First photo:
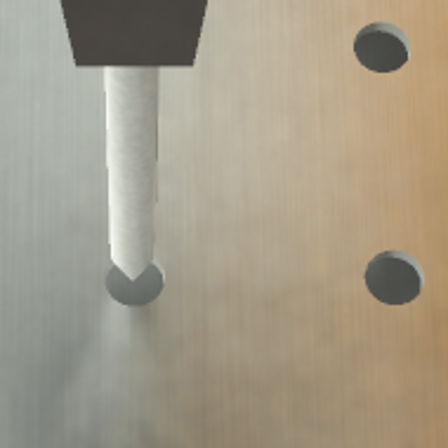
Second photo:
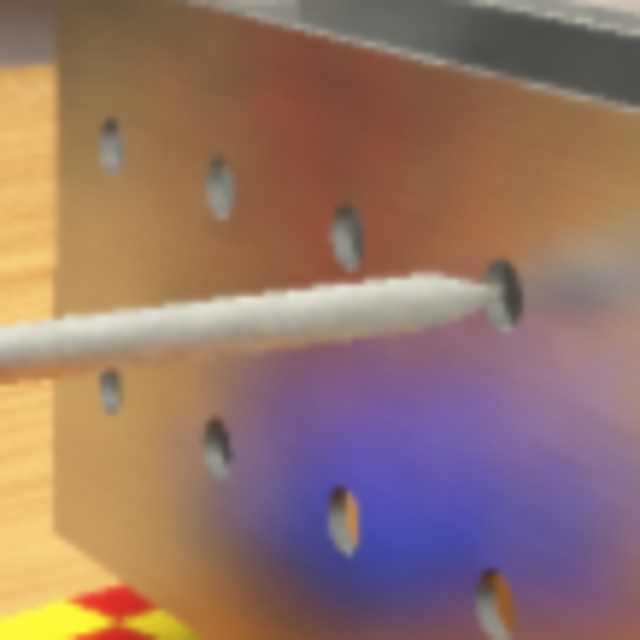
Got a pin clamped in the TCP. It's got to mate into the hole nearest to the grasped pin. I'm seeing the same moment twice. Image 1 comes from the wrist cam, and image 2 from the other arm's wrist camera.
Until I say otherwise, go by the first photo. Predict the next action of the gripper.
It's lined up and straight, so slide it straight in.
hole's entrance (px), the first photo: (134, 278)
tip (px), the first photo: (132, 277)
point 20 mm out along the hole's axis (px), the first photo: (133, 173)
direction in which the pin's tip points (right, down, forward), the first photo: [-0.05, 0.30, 0.95]
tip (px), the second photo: (501, 292)
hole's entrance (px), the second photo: (502, 294)
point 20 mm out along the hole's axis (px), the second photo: (238, 326)
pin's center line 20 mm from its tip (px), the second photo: (238, 326)
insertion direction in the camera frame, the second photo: [0.84, -0.04, 0.54]
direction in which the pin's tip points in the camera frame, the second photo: [0.84, -0.05, 0.54]
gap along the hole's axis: 0.2 mm
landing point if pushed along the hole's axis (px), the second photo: (503, 292)
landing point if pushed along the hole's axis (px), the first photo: (132, 277)
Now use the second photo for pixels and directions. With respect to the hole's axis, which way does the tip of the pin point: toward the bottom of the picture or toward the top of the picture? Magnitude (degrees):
0°
